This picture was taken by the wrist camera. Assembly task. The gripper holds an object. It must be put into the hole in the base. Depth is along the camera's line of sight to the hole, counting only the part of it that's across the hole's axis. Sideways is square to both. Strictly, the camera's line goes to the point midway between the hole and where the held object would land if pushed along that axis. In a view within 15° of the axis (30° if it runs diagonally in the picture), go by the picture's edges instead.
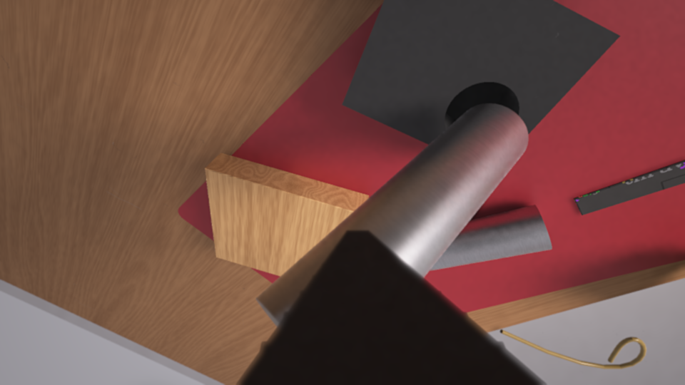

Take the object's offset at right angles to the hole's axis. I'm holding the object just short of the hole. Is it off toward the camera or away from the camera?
It's off away from the camera.
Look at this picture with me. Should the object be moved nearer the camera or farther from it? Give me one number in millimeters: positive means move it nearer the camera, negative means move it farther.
+4.0 mm
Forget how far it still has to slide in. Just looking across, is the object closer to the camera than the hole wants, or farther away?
farther away
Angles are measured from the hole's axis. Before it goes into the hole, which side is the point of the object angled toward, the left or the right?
It's angled toward the right.
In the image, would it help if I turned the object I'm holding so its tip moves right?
No
